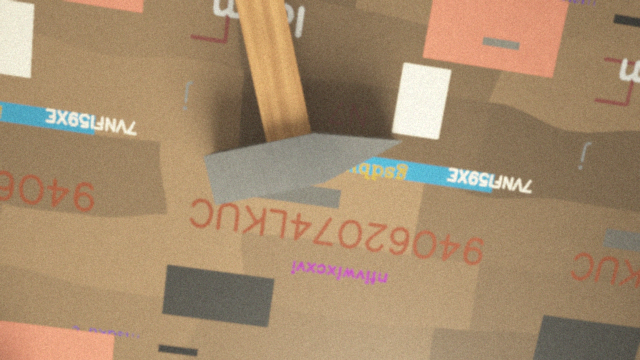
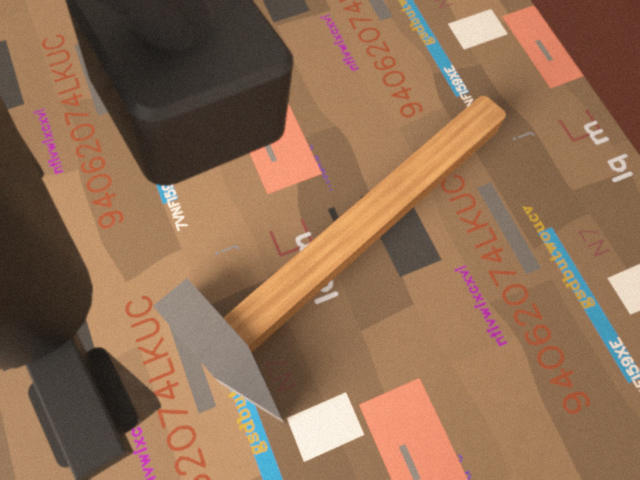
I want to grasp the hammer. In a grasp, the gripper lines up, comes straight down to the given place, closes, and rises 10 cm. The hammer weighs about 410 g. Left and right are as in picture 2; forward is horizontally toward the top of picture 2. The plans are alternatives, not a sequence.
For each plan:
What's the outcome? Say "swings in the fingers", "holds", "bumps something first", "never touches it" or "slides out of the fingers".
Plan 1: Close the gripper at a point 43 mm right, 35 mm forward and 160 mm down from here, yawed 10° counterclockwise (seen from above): holds
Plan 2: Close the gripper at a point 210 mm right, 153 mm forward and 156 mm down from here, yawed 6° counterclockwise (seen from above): slides out of the fingers
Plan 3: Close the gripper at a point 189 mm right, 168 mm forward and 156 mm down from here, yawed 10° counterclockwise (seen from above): swings in the fingers
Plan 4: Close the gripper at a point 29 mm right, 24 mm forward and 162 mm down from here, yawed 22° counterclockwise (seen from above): holds
